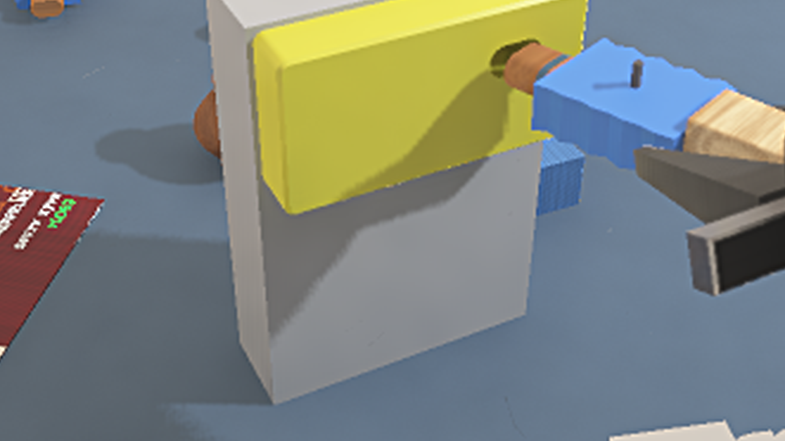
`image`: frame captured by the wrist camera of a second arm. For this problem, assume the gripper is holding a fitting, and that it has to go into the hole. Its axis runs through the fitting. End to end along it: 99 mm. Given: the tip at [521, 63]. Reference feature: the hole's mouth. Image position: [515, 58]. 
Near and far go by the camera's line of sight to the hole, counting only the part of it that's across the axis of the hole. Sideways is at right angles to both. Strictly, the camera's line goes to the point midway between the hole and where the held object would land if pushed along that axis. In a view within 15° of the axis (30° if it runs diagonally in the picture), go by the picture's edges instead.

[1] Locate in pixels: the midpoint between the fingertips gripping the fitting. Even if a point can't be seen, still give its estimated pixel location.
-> [704, 139]
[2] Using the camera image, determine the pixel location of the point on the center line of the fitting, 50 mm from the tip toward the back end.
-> [710, 139]
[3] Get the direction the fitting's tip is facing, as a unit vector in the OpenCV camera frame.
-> [-0.73, -0.37, 0.58]
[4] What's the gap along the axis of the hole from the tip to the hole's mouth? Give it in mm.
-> 2.6 mm
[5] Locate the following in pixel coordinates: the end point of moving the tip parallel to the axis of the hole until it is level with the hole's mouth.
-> [515, 58]
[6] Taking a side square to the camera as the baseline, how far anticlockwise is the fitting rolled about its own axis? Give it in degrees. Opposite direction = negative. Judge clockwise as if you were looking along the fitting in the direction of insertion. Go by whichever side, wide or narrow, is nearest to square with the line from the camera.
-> 35
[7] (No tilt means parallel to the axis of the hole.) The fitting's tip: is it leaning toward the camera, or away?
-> toward
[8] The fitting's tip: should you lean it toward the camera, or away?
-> away
